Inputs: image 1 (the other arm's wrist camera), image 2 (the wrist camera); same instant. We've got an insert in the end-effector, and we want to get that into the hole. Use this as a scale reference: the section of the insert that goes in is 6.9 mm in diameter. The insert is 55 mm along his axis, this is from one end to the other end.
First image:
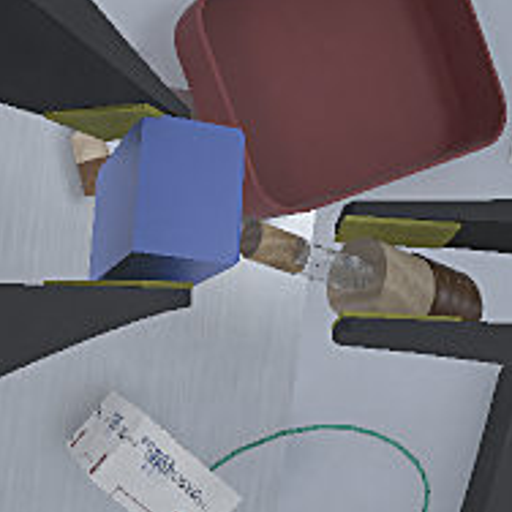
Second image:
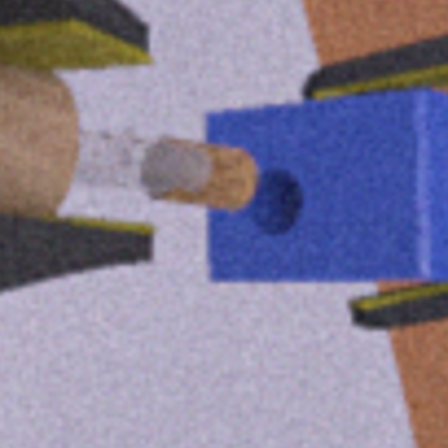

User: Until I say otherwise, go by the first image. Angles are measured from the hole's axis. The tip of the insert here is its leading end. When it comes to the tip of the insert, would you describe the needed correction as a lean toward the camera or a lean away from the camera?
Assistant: Away
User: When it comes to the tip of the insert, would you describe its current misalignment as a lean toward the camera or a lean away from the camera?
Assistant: Toward
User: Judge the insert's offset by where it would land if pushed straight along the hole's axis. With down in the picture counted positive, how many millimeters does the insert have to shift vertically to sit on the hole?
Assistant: -1.7 mm
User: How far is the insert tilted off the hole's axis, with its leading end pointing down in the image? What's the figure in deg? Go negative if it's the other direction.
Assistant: -9
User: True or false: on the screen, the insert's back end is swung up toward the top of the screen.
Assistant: False
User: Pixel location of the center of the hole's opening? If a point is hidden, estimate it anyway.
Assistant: (200, 221)
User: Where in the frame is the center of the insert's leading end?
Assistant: (250, 238)
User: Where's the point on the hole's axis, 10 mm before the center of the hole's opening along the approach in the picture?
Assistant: (254, 229)
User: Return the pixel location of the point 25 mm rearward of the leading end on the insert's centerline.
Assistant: (353, 276)
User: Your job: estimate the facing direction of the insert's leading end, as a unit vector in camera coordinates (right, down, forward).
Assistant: [-0.85, -0.24, -0.46]
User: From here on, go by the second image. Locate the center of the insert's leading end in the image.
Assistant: (238, 179)
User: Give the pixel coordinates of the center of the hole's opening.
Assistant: (274, 201)
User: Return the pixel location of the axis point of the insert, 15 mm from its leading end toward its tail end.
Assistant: (125, 163)
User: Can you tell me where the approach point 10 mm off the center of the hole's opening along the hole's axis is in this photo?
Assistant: (222, 198)
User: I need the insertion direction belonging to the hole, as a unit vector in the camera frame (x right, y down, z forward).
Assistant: [0.69, -0.01, 0.73]
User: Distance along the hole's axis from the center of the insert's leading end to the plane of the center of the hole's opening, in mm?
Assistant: 8.7 mm
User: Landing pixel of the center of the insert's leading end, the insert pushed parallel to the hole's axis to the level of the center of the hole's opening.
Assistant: (282, 183)
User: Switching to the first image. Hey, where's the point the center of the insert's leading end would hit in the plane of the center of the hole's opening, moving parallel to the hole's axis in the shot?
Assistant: (202, 231)
